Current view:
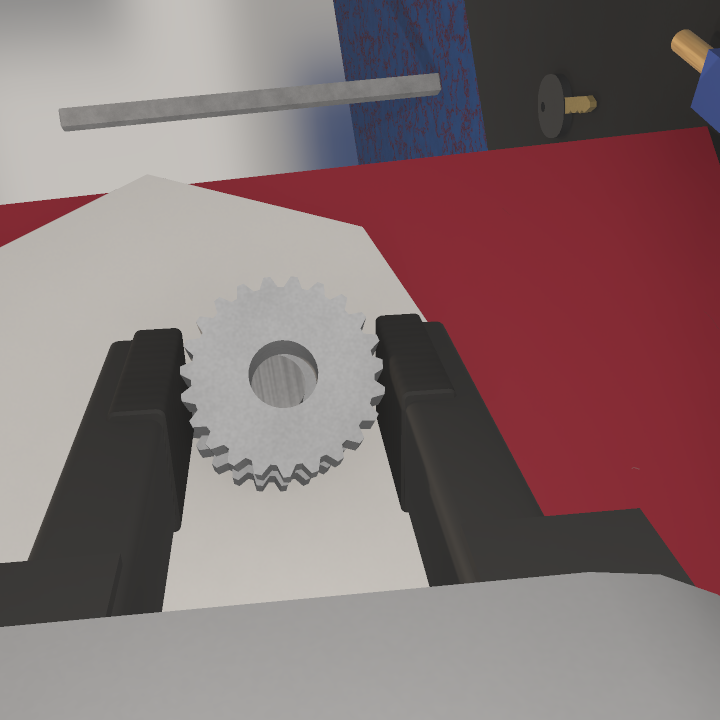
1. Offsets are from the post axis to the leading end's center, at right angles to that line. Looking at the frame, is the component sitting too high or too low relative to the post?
Too low
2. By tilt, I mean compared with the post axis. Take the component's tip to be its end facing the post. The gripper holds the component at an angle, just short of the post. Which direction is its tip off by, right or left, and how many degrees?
Right, 2 degrees
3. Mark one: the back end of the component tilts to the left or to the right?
left
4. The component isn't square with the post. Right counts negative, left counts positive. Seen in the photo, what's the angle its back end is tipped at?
2°
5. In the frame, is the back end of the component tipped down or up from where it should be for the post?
down
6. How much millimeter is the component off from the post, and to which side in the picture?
2.0 mm to the right
